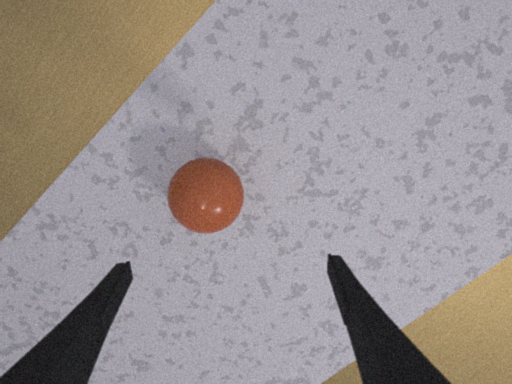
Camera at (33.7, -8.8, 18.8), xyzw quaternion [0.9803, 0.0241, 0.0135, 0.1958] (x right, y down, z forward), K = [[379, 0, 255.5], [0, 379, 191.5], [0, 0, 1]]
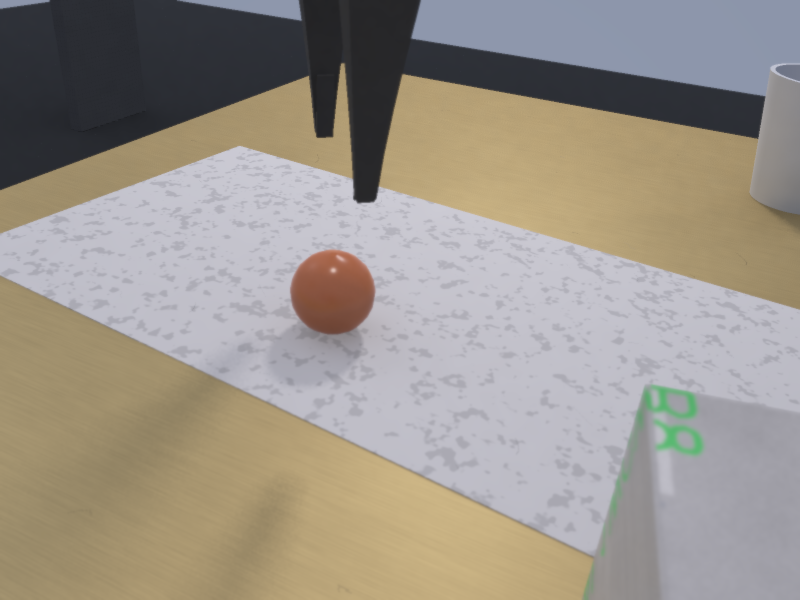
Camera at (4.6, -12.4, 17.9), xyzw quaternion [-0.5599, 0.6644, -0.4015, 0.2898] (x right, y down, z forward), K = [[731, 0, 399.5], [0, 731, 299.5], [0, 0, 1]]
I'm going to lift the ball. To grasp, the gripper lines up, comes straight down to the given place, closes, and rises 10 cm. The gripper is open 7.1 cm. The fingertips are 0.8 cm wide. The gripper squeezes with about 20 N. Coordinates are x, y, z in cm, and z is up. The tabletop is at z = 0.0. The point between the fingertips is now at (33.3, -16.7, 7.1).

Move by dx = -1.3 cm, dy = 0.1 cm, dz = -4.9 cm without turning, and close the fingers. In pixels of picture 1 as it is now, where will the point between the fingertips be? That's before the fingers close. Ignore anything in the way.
(207, 205)

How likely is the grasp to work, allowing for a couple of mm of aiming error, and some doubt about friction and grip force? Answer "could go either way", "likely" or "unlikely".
likely

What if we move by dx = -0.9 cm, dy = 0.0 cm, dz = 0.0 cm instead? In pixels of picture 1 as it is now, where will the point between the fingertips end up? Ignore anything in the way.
(204, 265)
